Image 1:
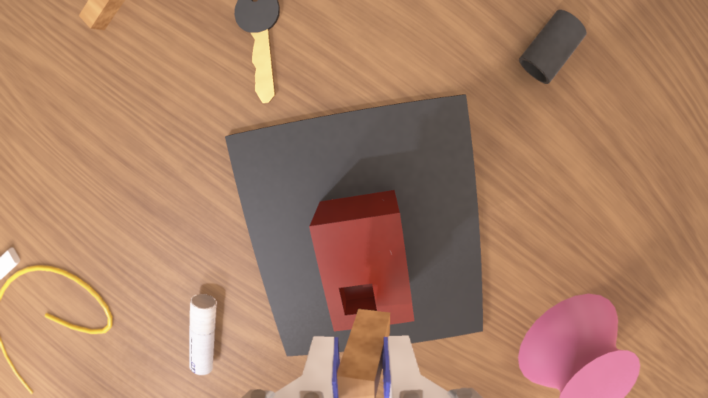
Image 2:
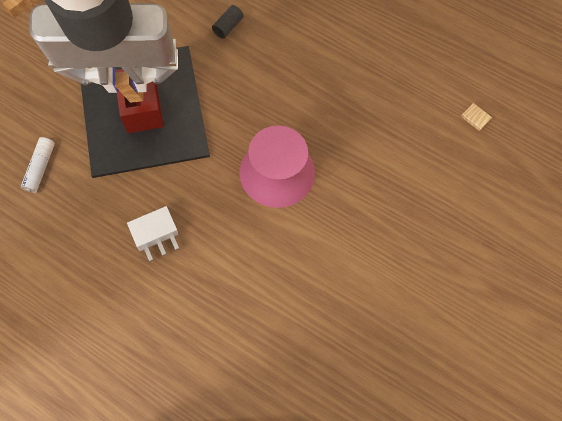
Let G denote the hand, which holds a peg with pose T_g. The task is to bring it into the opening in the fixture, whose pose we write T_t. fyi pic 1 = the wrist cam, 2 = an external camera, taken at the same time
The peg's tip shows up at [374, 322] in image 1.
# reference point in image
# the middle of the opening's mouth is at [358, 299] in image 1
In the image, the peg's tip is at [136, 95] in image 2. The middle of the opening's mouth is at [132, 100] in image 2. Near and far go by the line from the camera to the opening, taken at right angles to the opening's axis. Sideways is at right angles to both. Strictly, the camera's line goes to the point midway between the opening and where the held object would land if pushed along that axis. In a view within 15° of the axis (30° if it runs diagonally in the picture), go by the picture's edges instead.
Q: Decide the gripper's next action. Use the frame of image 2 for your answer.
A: Swing the peg's tail end 12° to the right and 3° away from the viewer, pivoting on its leading end. Turn it 9° anticlockwise, as seen from its tail end. Move the peg 5.1 mm to the left and 4.8 mm away from the viewer. Then guide it straight in.
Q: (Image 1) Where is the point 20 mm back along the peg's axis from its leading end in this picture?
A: [363, 360]
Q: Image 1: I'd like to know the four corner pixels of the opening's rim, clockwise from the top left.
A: [338, 287], [372, 283], [377, 311], [344, 315]
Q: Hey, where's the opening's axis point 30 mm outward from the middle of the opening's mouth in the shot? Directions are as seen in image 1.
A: [355, 345]
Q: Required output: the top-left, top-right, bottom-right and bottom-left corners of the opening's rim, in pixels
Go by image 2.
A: [123, 95], [138, 92], [140, 105], [125, 107]
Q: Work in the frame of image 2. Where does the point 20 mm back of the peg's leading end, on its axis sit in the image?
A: [128, 85]
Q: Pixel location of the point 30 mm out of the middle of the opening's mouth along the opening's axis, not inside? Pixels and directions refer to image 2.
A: [125, 81]
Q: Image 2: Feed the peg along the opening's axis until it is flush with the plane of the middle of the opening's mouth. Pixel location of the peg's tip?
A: [139, 102]
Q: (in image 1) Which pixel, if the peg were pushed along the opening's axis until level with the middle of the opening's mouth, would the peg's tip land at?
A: [374, 305]
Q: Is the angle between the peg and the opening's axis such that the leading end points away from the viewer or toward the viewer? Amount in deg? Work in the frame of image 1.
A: 7° toward
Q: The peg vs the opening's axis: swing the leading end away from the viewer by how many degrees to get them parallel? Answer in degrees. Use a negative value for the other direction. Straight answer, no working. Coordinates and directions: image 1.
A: 7
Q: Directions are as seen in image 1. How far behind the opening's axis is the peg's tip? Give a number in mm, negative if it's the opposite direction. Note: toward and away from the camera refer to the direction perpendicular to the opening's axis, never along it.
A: 2.7
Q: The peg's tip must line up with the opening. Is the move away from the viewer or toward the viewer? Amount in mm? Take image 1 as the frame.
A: 2.7 mm toward
